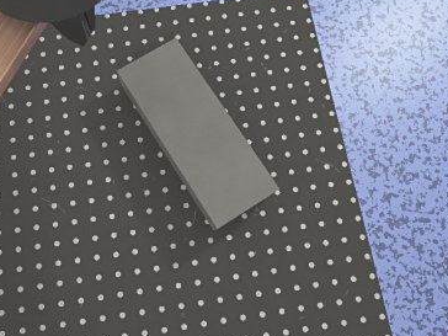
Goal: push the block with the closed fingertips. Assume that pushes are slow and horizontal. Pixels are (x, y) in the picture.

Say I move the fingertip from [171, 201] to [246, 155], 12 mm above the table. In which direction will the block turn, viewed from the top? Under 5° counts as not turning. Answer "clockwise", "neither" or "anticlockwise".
anticlockwise
